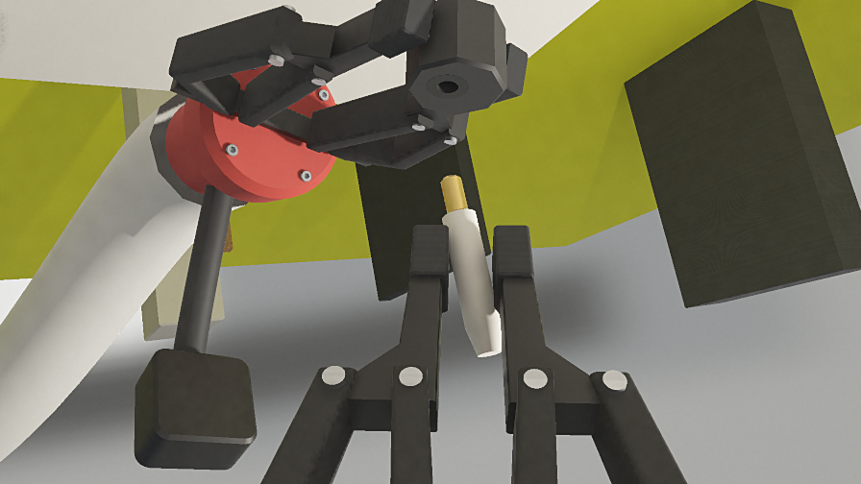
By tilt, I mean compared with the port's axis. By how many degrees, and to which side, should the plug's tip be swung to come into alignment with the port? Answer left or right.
12 degrees, right
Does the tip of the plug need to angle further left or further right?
Further right
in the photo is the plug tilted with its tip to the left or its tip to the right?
left
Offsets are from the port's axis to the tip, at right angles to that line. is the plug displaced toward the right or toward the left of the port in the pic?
toward the right
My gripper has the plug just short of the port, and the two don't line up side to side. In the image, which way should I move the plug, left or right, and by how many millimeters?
Left, 1 mm
